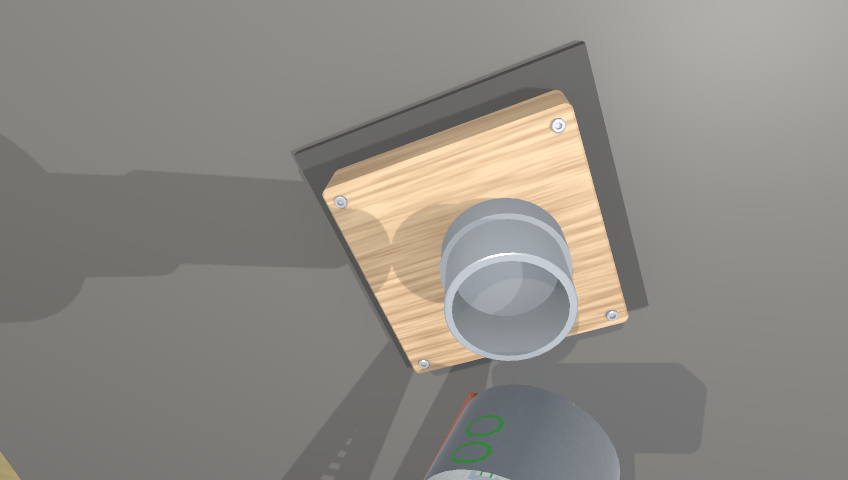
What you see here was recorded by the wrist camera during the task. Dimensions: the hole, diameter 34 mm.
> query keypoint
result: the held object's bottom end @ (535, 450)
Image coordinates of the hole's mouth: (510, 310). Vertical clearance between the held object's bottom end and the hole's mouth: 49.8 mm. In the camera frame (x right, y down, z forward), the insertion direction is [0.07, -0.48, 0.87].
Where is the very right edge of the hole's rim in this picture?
(569, 304)
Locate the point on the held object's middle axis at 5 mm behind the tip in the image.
(528, 468)
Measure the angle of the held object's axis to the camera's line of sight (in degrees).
46 degrees
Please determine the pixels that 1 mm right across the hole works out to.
3.5
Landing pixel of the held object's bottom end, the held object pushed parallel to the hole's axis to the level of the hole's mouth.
(514, 306)
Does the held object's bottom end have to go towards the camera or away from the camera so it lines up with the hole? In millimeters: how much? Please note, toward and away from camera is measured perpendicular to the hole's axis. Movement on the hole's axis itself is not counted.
away, 1.2 mm
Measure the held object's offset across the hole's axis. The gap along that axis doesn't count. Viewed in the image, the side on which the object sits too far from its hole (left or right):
Right
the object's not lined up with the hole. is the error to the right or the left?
to the right
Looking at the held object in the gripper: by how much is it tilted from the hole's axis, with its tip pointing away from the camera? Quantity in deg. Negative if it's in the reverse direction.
8
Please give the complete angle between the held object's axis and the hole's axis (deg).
22 degrees
